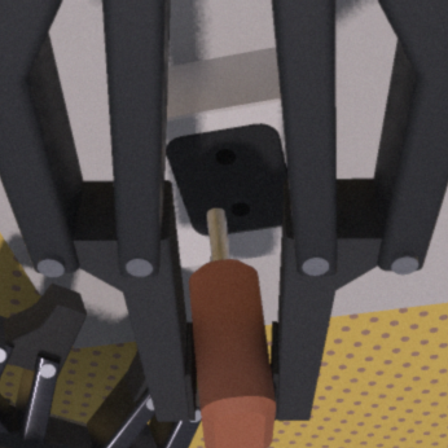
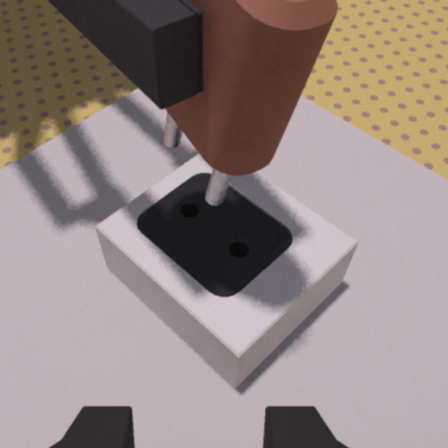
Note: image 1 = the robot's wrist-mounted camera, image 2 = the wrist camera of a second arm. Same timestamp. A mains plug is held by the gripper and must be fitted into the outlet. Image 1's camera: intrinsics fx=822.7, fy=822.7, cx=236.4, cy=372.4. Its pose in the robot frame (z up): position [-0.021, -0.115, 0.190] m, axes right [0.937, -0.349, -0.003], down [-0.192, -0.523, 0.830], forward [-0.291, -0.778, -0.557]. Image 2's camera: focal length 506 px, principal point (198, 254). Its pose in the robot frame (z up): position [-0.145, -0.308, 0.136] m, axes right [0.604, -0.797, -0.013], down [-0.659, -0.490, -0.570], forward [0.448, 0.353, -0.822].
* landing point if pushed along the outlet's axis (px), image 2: (194, 226)
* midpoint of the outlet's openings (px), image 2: (213, 229)

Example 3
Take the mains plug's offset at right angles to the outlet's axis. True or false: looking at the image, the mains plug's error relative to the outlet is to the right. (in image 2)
False

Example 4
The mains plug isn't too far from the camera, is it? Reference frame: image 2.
Yes, it is.

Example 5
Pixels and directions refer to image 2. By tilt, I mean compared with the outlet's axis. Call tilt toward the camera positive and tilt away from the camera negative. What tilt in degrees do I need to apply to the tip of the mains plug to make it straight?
+4.6°

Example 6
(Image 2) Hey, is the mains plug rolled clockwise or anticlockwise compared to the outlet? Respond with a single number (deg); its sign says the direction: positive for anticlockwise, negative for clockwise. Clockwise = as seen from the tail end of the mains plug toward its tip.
-11.1
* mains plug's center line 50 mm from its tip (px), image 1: (237, 421)
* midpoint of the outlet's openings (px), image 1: (233, 184)
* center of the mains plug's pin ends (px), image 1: (216, 234)

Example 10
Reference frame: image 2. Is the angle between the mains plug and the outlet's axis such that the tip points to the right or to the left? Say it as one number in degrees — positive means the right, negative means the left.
-10.2
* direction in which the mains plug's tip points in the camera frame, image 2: [-0.16, 0.50, 0.85]
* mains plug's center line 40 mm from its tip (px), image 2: (228, 21)
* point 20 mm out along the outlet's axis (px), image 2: (214, 178)
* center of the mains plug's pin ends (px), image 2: (192, 170)
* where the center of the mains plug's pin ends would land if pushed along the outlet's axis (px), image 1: (218, 173)
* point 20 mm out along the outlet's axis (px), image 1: (232, 239)
